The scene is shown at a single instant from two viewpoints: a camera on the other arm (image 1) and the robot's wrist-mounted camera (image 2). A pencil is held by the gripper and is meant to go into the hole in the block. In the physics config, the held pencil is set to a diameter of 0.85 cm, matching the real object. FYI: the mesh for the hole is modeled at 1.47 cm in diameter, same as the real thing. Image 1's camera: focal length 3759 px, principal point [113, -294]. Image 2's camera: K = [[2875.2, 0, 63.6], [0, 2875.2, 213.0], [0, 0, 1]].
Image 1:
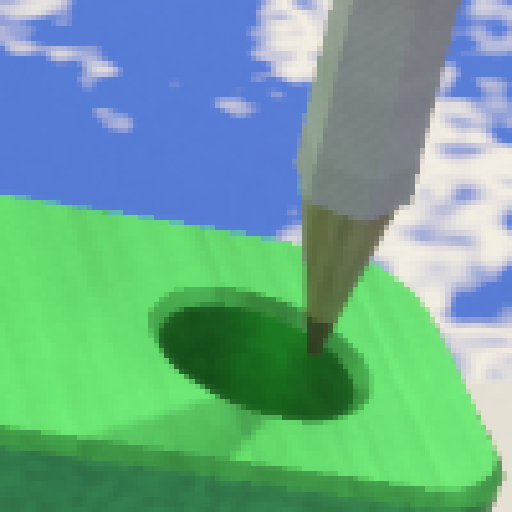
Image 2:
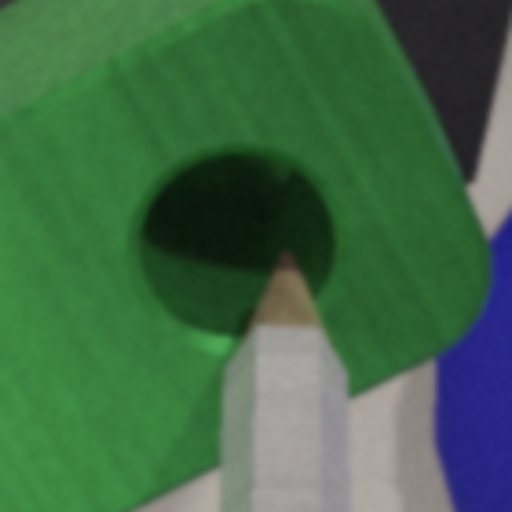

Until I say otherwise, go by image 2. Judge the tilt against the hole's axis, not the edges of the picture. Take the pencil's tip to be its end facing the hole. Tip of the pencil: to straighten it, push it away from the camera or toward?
Away

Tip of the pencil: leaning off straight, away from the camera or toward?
Toward

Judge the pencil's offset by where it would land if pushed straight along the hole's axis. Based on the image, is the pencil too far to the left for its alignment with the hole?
No

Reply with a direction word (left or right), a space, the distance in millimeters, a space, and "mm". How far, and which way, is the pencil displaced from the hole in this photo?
right 3.4 mm

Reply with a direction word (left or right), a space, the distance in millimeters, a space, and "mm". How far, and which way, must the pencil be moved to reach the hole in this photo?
left 3.4 mm

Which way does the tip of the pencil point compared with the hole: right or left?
Right

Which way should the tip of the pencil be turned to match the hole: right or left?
Left
